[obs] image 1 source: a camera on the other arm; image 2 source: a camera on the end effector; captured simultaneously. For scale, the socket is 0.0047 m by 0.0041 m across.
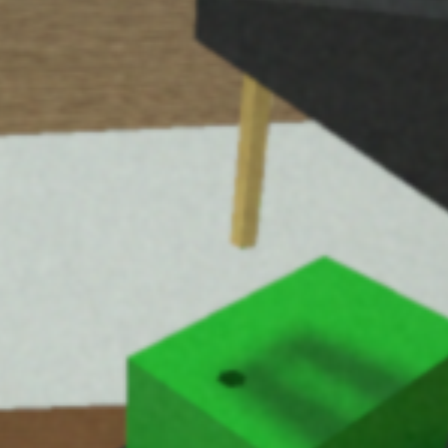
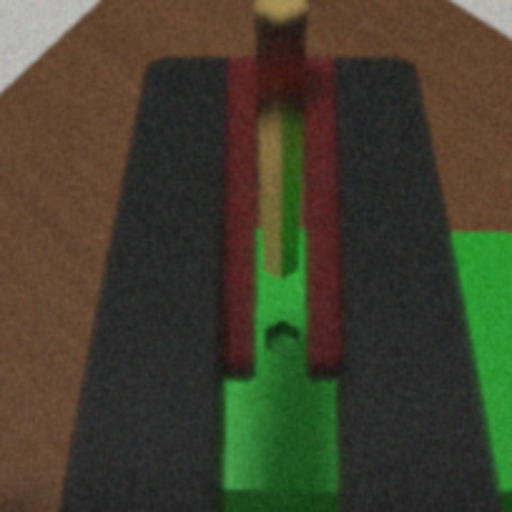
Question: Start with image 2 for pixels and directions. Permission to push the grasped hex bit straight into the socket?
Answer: Yes. It's lined up and straight, so guide it straight in.
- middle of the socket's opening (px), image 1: (231, 378)
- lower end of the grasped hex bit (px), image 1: (243, 243)
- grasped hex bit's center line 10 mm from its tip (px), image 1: (250, 173)
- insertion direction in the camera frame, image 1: [-0.04, 0.78, 0.63]
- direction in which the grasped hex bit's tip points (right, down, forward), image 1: [-0.04, 0.78, 0.63]
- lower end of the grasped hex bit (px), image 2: (281, 262)
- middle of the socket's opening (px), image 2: (282, 338)
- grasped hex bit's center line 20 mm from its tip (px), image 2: (281, 167)
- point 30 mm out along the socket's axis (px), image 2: (282, 234)
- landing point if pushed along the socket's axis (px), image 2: (281, 338)
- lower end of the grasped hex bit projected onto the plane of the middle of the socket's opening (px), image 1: (230, 378)
